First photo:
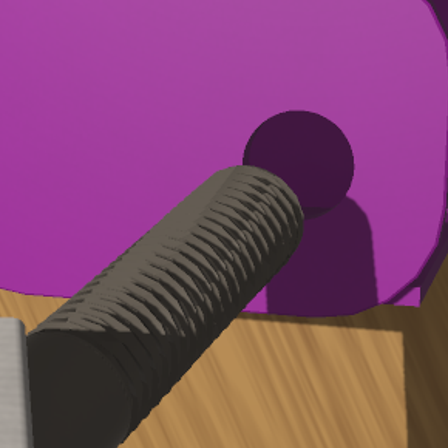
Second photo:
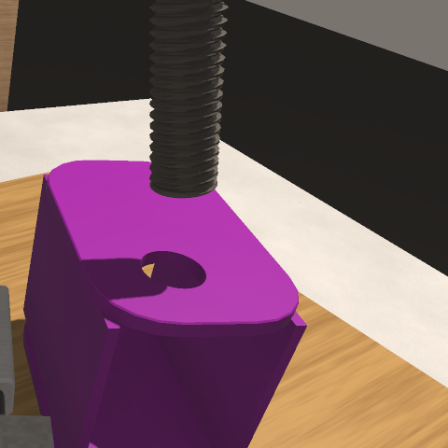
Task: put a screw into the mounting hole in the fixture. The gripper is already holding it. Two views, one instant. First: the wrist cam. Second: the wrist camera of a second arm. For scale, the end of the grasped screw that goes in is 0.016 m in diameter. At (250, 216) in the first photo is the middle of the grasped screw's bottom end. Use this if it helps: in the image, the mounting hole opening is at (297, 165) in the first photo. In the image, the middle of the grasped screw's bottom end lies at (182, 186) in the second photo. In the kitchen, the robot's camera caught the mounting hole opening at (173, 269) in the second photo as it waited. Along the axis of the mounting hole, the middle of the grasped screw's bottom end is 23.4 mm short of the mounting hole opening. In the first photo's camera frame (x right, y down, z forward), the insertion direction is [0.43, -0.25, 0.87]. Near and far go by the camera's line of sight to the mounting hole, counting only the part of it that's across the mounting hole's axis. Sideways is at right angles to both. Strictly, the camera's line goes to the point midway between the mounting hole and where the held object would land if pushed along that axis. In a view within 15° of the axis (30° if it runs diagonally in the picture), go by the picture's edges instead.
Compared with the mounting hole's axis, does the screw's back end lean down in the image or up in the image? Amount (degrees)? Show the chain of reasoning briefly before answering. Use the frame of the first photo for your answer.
Tip at (250, 216)
50 mm back along its center line: (80, 382)
If it were straight, that would be at (135, 309)
The difference has a component of 84.8 px down in the image
At about 8.83 px/mm, that's 84.8 / 8.83 = 9.6 mm
Its back end leans asin(9.6 / 50) = 11° that way, so its tip points up in the image
Answer: Down, 11 degrees

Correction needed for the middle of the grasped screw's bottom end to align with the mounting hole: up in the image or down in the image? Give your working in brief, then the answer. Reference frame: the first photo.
Tip at (250, 216), mounting hole at (297, 165)
Gap along the axis ≈ 23.4 mm
Pushed straight in, it lands at (288, 186)
Its miss has a component of 21.6 px down in the image
Scale that way ≈ 6.48 px/mm
Offset = 21.6 / 6.48 = 3.3 mm
Answer: Up
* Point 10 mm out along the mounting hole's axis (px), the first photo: (282, 177)
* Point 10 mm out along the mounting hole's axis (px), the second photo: (183, 236)
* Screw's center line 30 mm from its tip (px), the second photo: (186, 57)
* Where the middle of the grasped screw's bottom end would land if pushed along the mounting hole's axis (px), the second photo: (159, 266)

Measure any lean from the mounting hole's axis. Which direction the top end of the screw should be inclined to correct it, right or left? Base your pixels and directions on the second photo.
It should be inclined to the right.
